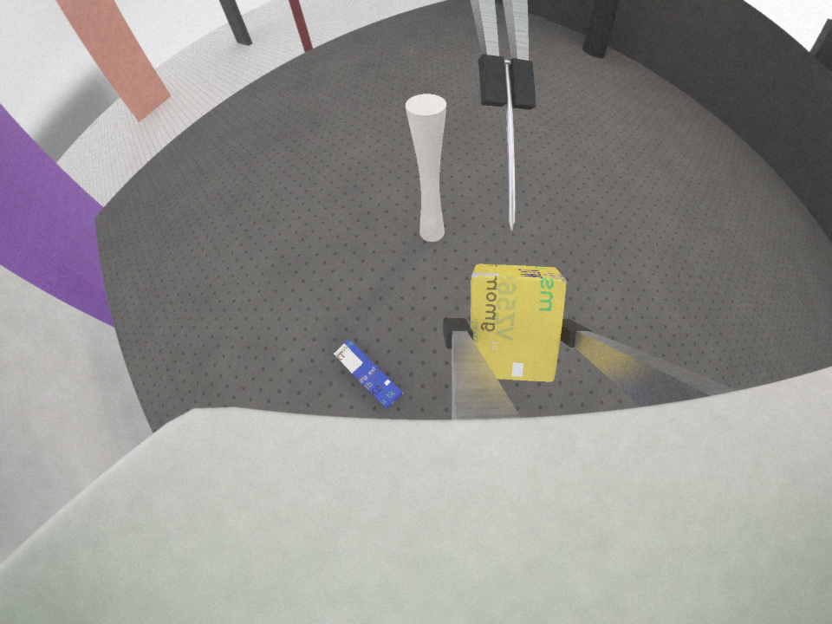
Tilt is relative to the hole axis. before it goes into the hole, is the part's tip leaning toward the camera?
yes
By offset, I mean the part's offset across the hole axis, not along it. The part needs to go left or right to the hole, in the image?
Right
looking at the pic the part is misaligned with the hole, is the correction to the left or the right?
to the right
